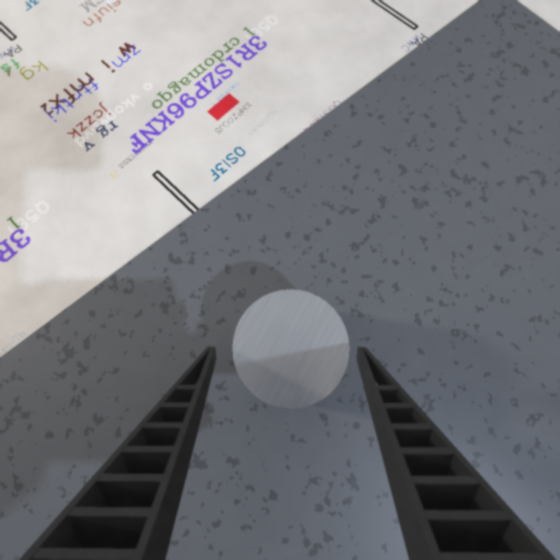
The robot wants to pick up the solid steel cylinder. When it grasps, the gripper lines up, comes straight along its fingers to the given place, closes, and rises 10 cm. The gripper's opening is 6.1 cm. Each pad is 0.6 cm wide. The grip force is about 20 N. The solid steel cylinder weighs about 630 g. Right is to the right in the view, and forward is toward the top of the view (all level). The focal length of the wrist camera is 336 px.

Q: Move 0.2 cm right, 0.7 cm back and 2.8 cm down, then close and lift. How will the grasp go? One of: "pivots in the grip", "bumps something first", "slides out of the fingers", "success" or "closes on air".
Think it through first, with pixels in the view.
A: Open fingertips: (229, 368) and (349, 368)
Their height above the table: 1.2 cm
Way in: clear.
The fingers overlap it by 2.9 cm from their tips.
Width at the pads: 4.8 cm
Once gripped, the pads press on it about 15° from head-on.
Weight: about 630 g
Center of mass: (290, 348)
The pads can hold that.
Answer: success
